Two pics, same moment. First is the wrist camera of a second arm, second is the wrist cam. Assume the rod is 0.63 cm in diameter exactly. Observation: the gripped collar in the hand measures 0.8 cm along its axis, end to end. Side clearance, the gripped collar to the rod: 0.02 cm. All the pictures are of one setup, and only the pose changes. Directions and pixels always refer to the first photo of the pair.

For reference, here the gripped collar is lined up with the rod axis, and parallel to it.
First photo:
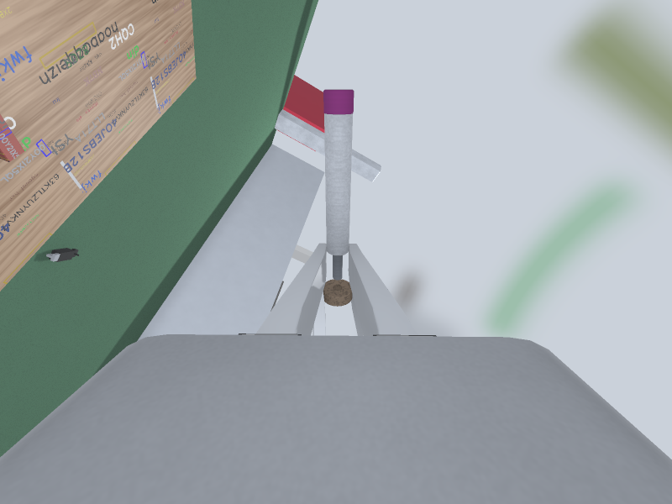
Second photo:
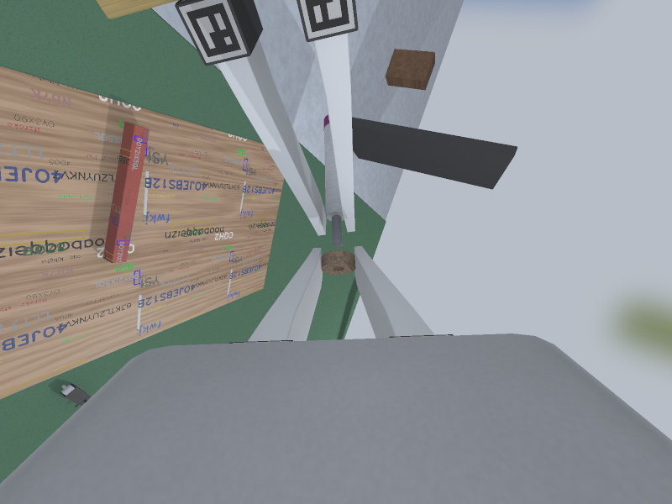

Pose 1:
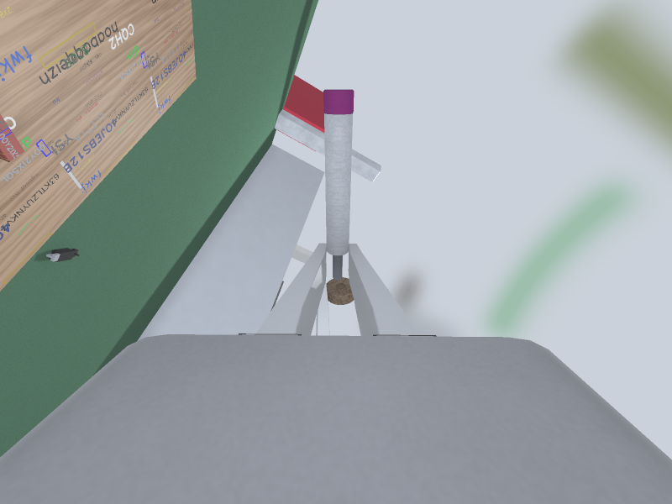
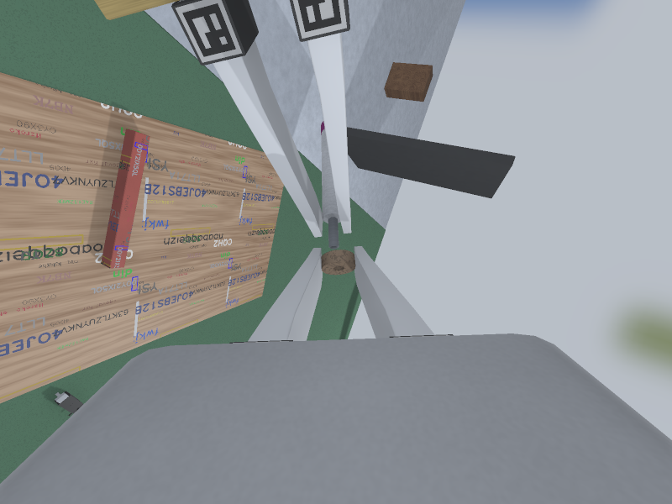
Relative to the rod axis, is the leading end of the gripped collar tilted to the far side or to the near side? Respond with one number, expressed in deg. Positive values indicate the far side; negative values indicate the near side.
-1
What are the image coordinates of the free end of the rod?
[337, 278]
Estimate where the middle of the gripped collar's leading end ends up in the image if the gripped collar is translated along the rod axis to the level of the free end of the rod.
[340, 278]

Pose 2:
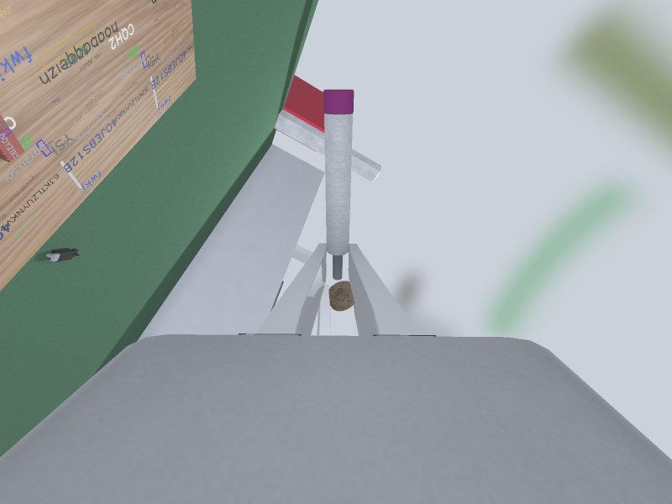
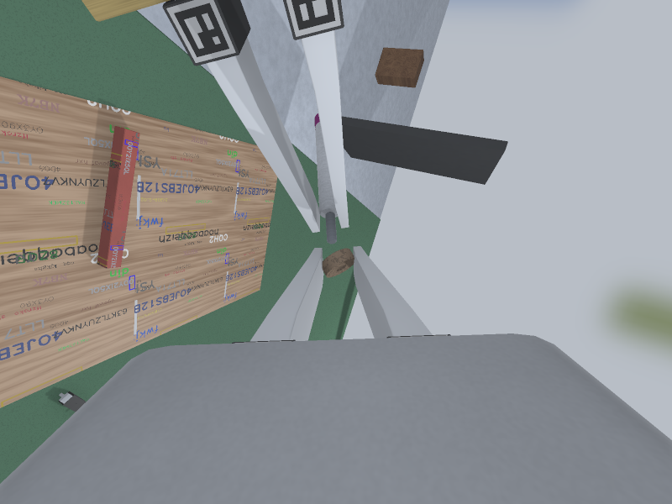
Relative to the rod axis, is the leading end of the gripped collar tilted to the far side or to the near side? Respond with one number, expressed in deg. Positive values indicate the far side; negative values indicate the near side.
-8
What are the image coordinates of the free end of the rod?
[337, 278]
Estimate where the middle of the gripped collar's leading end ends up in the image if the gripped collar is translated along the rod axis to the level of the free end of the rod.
[339, 278]

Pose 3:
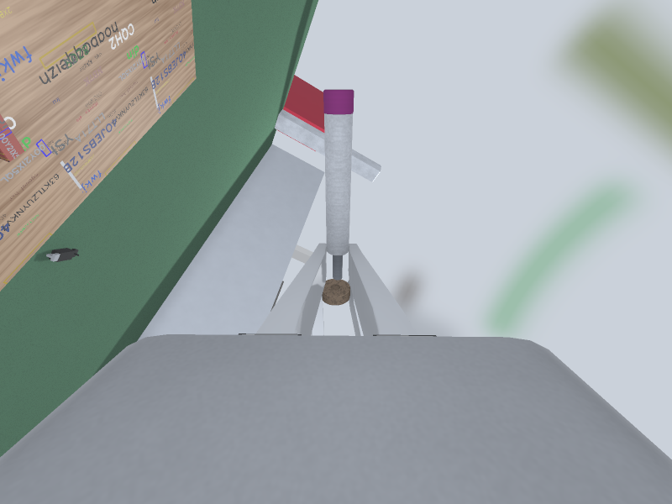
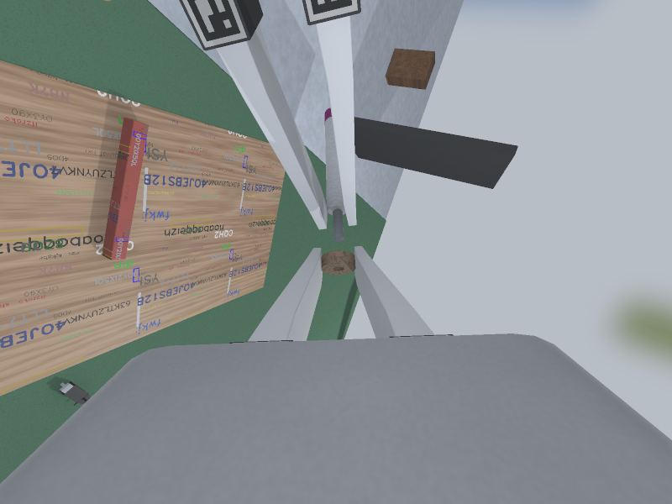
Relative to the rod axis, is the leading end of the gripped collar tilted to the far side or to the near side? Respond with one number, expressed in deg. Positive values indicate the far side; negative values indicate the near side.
0
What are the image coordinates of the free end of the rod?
[337, 278]
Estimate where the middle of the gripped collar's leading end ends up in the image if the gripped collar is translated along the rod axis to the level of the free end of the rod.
[335, 275]

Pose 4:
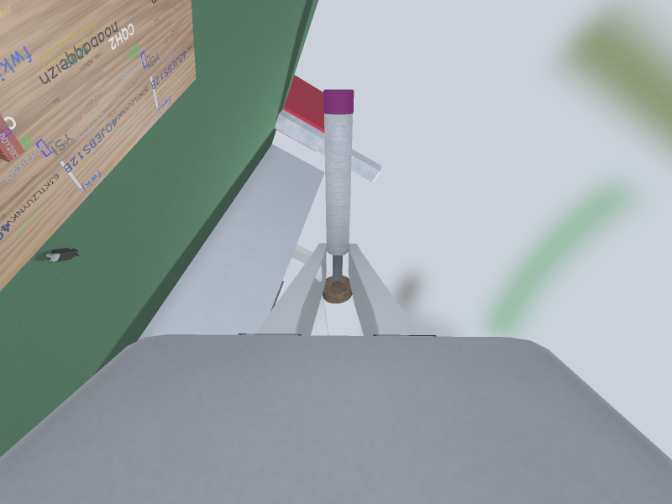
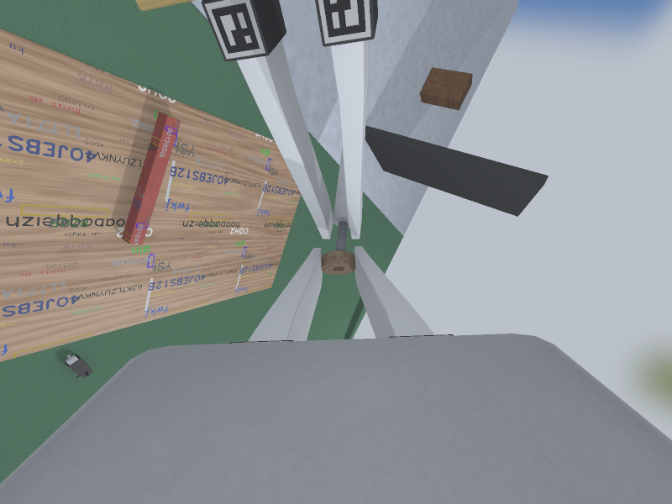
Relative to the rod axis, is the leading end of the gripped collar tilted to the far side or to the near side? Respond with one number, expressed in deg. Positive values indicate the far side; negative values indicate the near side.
-3
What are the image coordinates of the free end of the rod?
[337, 278]
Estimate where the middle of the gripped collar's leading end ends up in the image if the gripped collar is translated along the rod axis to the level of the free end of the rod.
[336, 279]
